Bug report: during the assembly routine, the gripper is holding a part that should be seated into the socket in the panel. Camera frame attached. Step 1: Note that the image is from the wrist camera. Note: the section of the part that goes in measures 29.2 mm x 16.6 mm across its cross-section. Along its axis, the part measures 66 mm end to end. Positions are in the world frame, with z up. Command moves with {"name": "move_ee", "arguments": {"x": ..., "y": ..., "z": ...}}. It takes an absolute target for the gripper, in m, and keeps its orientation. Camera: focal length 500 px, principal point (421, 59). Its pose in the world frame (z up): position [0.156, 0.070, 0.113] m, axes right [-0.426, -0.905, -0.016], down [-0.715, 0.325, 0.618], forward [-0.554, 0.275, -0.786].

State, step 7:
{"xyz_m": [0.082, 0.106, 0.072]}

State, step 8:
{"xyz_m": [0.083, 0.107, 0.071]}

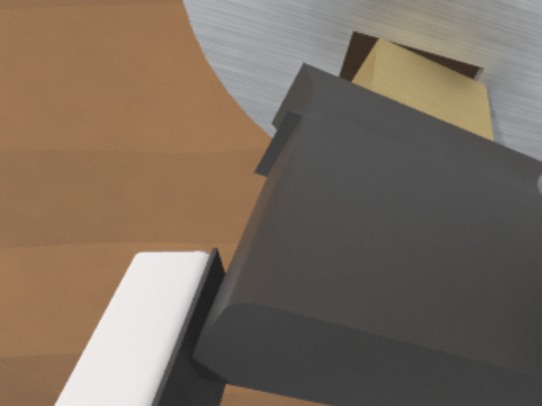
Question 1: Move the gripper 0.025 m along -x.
{"name": "move_ee", "arguments": {"x": 0.058, "y": 0.107, "z": 0.071}}
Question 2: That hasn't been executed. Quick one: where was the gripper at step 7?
[0.082, 0.106, 0.072]
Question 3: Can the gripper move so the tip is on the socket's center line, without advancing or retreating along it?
{"name": "move_ee", "arguments": {"x": 0.085, "y": 0.109, "z": 0.071}}
